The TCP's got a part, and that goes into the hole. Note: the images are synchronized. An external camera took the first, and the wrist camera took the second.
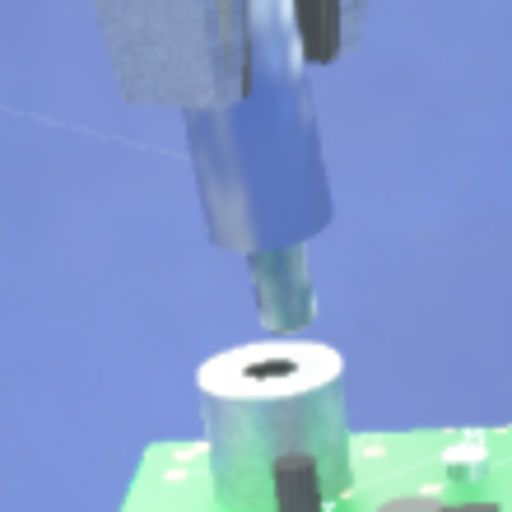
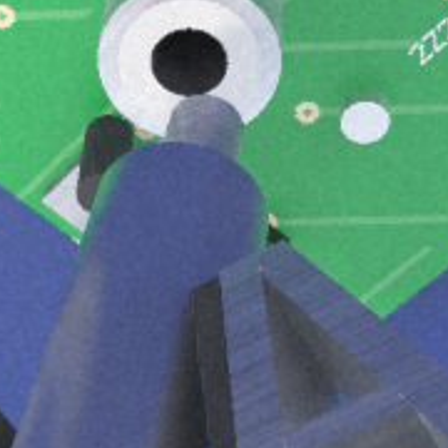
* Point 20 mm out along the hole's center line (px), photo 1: [246, 170]
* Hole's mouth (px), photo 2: [189, 62]
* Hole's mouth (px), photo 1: [269, 369]
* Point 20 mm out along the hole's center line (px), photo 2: [174, 220]
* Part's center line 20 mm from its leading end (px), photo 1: [253, 136]
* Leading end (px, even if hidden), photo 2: [208, 119]
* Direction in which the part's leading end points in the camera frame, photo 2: [0.22, -0.71, 0.67]
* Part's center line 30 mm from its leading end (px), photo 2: [128, 404]
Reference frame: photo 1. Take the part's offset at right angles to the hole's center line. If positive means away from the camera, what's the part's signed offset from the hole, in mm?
-0.8 mm
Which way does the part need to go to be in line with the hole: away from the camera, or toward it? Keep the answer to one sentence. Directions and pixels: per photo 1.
It needs to go away from the camera.
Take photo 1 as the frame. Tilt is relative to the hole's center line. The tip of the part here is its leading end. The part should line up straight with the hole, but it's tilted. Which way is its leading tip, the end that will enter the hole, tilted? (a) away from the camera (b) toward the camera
a
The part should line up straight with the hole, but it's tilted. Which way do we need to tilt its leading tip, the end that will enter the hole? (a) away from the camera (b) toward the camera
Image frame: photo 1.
b
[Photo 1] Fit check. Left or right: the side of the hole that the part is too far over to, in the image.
Right
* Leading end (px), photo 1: [290, 325]
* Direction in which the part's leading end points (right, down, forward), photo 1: [0.17, 0.85, 0.49]
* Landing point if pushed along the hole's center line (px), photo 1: [295, 370]
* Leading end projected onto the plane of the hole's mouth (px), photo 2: [211, 86]
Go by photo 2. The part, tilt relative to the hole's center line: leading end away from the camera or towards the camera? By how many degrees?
Towards, 4°
